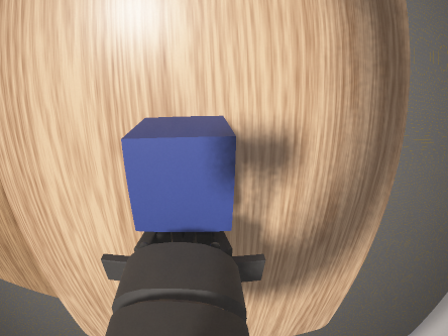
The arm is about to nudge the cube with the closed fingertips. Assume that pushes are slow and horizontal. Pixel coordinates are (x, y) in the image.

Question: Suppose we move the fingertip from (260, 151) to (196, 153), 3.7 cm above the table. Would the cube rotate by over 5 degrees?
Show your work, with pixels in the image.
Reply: In the image, it goes mostly left.
The center of mass is at (183, 168). Projected to the push's height, it's at (182, 176).
The push's line passes above the center of mass.
Pushing left, above the center of mass, turns it counterclockwise.
Answer: Yes.
